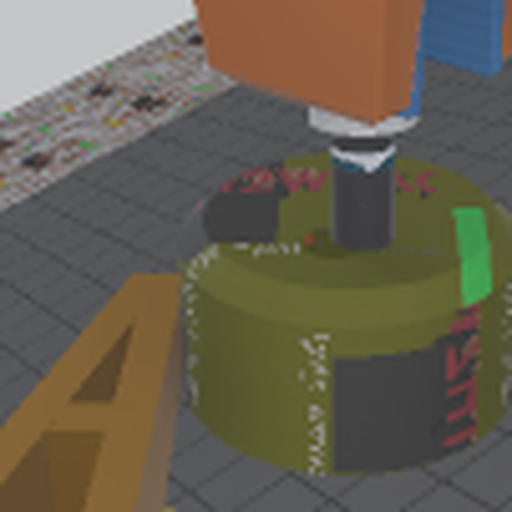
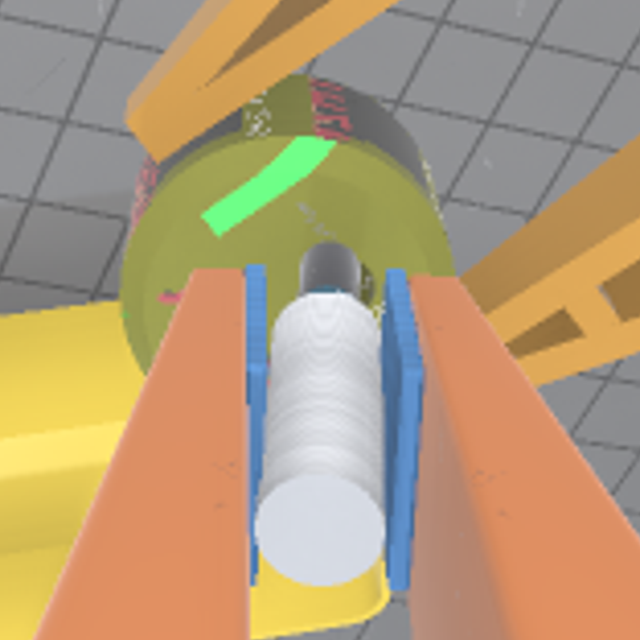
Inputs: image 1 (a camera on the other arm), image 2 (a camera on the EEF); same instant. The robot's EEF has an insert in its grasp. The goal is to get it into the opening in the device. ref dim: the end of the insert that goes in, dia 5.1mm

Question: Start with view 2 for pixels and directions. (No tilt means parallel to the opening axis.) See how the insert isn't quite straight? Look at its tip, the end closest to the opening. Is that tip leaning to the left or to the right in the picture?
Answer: Right
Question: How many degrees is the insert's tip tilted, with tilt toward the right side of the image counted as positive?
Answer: 5°
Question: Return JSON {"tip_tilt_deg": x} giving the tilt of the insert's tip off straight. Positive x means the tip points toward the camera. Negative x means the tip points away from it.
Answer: {"tip_tilt_deg": 3}
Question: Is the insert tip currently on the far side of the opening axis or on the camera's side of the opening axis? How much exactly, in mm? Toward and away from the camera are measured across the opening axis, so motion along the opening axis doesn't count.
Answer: 2.2 mm to the camera's side
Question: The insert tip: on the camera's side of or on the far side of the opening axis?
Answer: Camera's side
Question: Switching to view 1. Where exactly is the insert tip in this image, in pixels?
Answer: [363, 239]
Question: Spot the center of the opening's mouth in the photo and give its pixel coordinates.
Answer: [334, 242]
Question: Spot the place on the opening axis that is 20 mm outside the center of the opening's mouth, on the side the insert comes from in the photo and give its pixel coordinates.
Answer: [333, 14]
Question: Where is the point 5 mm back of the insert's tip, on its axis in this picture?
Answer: [363, 183]
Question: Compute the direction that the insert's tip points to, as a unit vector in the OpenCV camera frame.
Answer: [0.01, 0.96, 0.29]
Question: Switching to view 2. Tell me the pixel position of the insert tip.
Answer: [330, 267]
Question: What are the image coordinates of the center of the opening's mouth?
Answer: [344, 287]
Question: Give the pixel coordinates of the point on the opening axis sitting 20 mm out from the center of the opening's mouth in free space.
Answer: [361, 426]
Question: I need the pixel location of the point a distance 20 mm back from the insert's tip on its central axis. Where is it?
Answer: [324, 418]
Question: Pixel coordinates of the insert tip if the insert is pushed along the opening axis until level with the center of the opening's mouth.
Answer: [330, 265]
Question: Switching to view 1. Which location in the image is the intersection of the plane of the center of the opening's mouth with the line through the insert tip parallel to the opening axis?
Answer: [363, 243]
